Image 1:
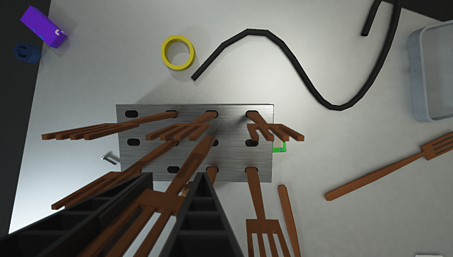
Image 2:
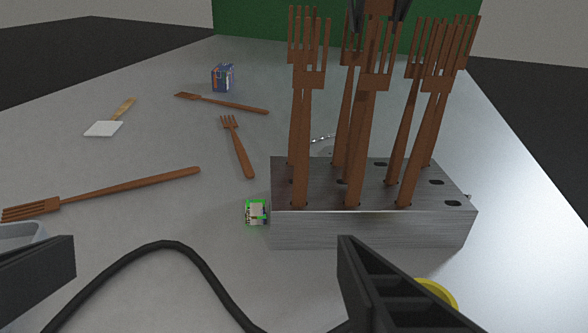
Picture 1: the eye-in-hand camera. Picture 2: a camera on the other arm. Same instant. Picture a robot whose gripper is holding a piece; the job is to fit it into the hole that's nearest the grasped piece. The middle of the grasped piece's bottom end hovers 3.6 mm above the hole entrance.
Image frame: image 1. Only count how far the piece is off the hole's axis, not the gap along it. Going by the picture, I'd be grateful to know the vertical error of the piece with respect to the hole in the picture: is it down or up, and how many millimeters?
Up, 5.9 mm
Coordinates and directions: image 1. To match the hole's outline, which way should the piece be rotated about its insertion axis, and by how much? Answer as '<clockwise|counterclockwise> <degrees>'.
counterclockwise 11
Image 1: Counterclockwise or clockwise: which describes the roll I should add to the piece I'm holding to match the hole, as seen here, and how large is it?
Counterclockwise, 11°.
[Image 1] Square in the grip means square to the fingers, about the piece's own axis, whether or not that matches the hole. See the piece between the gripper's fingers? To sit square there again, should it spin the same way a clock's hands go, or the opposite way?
It should spin the opposite way to a clock's hands, by 11°.
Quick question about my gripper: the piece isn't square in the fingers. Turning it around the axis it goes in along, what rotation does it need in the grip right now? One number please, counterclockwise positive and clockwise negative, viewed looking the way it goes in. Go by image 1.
11°
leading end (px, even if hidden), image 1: [210, 137]
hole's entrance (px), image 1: [211, 142]
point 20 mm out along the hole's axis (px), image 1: [209, 147]
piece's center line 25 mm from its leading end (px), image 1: [206, 142]
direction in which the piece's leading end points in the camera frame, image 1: [0.03, -0.14, 0.99]
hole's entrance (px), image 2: [344, 181]
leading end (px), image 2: [347, 182]
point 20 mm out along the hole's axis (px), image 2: [347, 160]
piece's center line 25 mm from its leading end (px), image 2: [352, 154]
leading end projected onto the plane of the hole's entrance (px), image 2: [346, 185]
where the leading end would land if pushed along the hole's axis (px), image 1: [210, 136]
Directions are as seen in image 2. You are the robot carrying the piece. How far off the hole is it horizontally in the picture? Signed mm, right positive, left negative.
+2.6 mm
